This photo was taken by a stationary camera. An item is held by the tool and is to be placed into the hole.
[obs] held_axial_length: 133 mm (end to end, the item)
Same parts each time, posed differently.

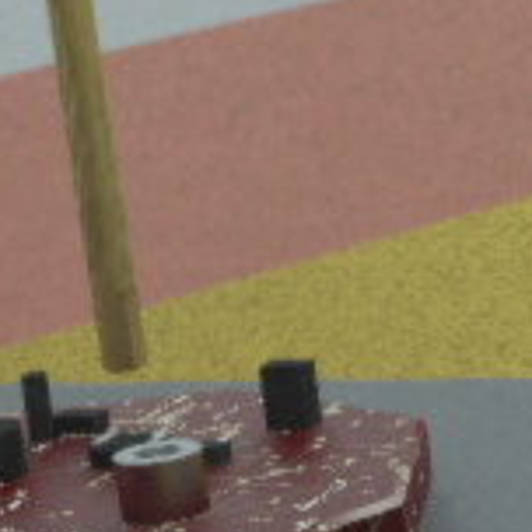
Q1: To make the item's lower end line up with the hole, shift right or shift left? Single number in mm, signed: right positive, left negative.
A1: 2
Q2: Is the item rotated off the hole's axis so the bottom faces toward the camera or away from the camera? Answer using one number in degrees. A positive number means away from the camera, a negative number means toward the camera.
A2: 2
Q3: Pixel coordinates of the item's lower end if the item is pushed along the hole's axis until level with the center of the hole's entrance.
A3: (136, 452)
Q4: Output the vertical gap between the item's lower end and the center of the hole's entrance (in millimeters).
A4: 10

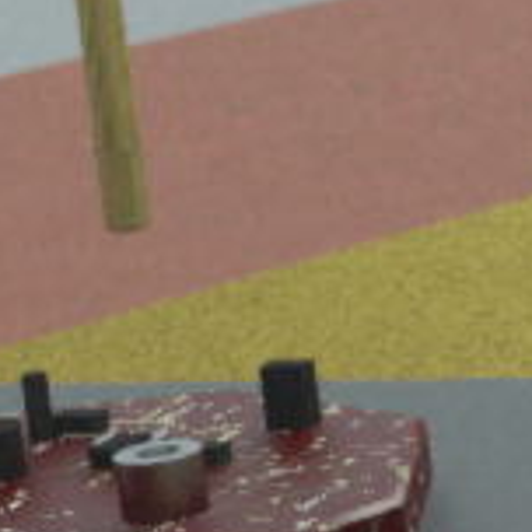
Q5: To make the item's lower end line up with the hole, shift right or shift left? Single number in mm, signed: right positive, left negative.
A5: 0
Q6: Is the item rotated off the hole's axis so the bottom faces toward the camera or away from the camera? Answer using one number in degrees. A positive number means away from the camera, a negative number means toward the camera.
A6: 0
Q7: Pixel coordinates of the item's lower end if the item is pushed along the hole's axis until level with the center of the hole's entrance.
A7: (157, 451)
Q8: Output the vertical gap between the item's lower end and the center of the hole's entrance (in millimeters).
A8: 27

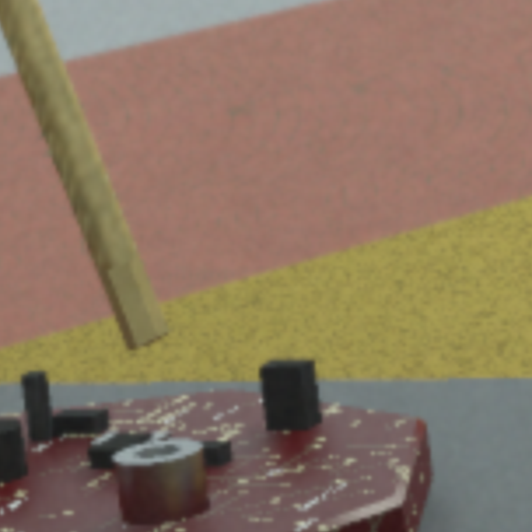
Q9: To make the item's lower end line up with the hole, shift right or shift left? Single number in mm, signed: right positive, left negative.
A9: -1
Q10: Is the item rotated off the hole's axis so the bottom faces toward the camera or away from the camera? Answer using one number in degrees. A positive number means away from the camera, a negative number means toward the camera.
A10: -8
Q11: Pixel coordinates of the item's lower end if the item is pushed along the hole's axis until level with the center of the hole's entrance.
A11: (163, 448)
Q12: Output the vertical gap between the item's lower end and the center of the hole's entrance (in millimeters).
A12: 13

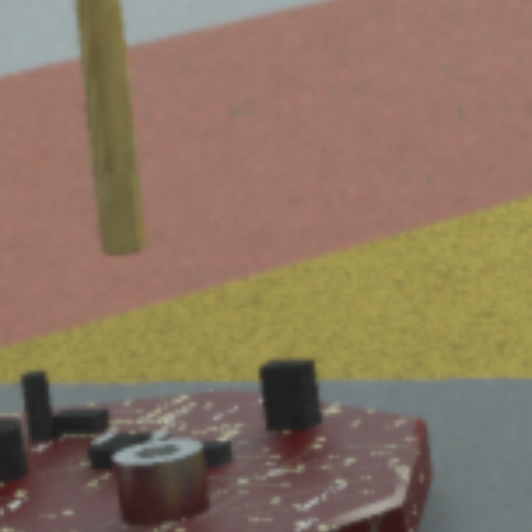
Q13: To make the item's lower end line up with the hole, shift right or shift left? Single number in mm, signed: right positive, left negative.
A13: 1
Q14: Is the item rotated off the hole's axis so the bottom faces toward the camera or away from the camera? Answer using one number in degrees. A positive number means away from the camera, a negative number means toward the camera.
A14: 1
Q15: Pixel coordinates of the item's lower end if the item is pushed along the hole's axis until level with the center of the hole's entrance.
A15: (151, 455)
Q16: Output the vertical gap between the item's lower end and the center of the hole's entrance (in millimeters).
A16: 25

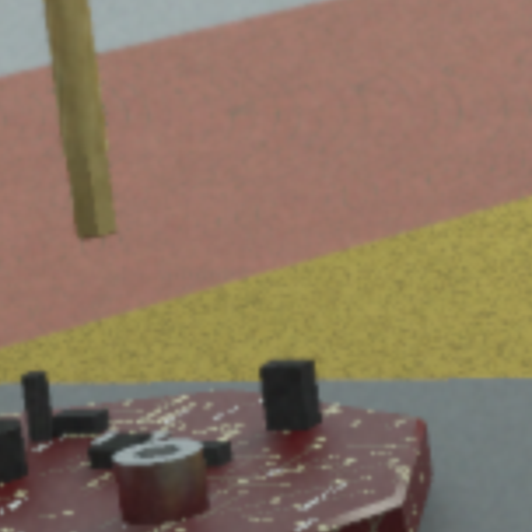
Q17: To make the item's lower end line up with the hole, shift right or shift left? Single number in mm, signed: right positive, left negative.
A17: 4
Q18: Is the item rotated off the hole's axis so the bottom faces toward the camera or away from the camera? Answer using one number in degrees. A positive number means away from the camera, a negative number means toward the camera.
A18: 0
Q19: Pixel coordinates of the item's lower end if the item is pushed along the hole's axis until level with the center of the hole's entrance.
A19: (126, 460)
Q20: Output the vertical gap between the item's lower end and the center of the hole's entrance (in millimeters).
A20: 27

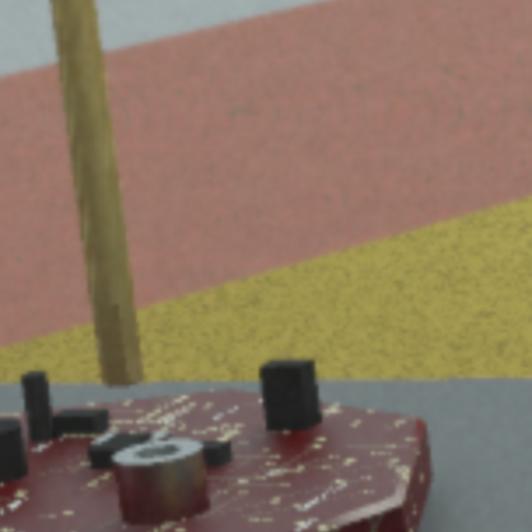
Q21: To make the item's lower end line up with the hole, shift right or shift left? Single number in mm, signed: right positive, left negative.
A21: 3
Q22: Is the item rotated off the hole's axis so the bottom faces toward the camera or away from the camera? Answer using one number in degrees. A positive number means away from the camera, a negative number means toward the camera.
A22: 0
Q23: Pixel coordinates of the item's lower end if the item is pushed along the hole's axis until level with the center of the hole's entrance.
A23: (132, 451)
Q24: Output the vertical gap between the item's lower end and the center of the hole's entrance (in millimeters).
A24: 8

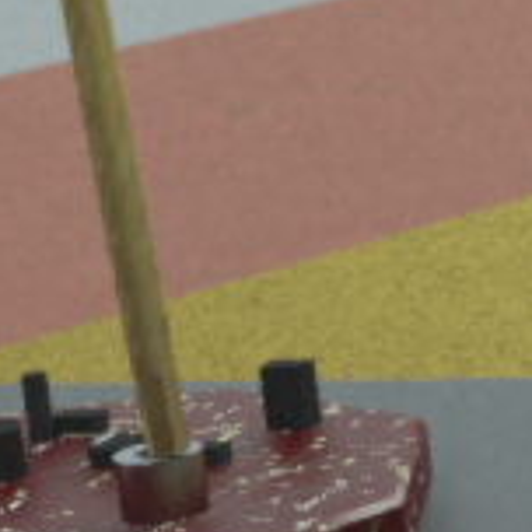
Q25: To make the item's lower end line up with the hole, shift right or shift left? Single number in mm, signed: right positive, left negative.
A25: -1
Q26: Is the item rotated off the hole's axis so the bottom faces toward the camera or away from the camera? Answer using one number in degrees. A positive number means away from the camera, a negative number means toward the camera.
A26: 2
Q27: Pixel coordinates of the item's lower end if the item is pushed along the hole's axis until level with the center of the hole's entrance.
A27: (170, 453)
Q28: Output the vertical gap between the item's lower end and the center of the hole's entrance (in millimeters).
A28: 0

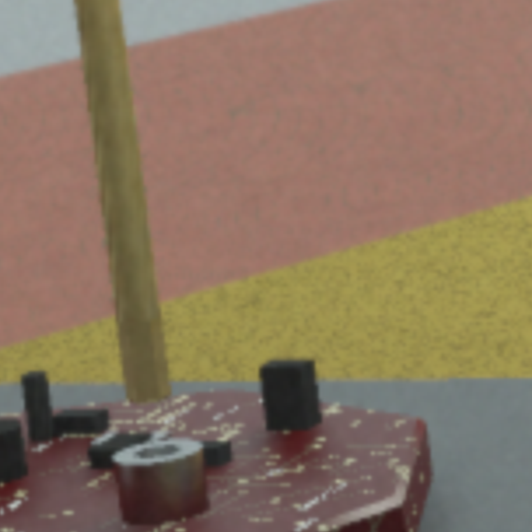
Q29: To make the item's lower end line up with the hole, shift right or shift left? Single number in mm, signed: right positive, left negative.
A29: 0
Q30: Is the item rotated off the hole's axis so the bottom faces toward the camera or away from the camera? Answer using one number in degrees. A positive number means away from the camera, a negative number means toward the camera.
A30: 0
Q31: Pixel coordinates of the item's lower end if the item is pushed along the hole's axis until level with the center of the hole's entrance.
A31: (156, 451)
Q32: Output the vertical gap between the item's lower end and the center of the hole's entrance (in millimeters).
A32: 6
